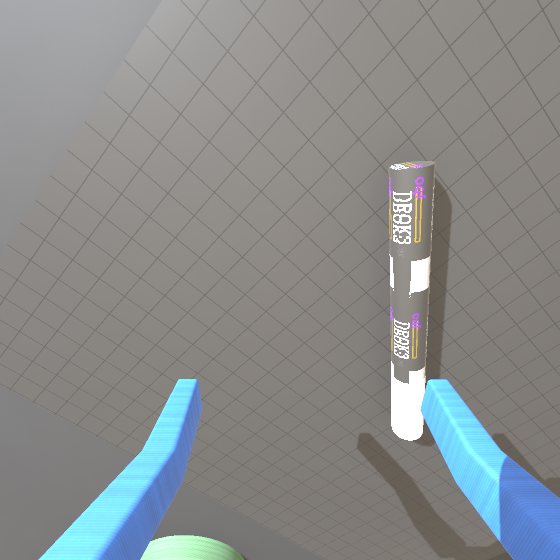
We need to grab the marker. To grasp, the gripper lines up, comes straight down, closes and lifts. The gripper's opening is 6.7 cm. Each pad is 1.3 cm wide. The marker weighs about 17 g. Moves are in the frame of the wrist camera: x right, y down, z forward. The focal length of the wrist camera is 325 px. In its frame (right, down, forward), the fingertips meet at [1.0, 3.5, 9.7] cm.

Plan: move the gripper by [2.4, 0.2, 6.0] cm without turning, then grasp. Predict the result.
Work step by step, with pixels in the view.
Open fingertips: [280, 356] and [418, 356]
Their height above the table: 0.9 cm
Way in: a finger hits the marker at [421, 374].
Answer: A finger hits the marker on the way in.
